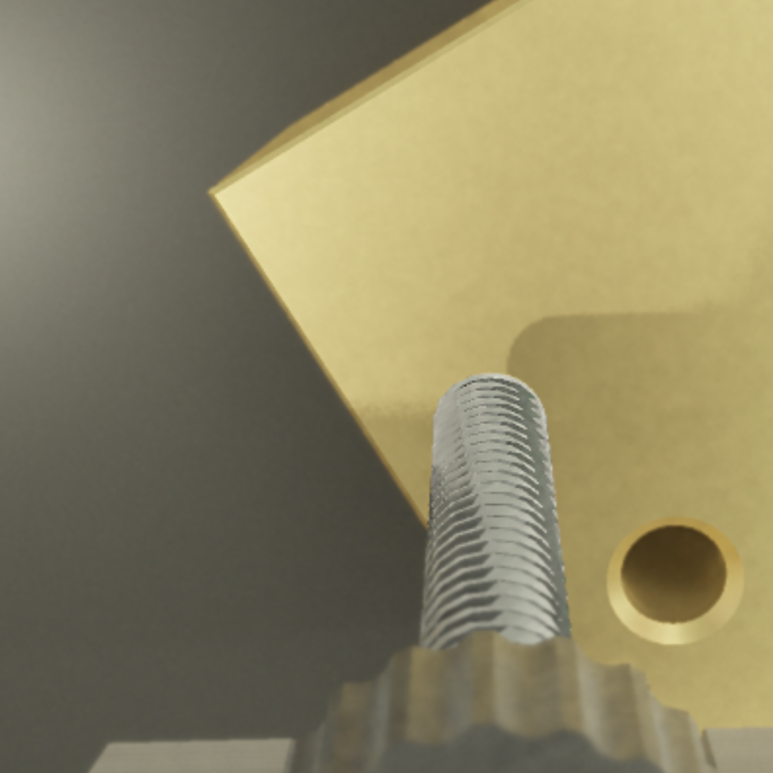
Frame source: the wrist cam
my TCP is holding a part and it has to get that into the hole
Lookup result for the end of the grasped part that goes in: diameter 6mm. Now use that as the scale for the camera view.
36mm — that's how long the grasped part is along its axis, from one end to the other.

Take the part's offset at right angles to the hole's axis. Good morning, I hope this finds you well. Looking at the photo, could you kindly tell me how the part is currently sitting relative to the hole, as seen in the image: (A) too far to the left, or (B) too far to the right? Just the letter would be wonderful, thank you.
A

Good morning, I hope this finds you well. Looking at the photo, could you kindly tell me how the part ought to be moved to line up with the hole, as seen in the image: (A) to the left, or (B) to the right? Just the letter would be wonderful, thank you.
B

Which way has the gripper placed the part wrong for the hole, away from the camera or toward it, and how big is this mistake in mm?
Toward the camera, 13.7 mm.

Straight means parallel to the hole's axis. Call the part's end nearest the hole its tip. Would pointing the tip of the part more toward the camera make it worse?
Yes

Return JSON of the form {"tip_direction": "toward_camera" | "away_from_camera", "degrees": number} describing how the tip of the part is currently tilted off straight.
{"tip_direction": "toward_camera", "degrees": 6}

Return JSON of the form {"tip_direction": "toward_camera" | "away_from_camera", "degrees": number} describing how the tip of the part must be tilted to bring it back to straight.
{"tip_direction": "away_from_camera", "degrees": 6}
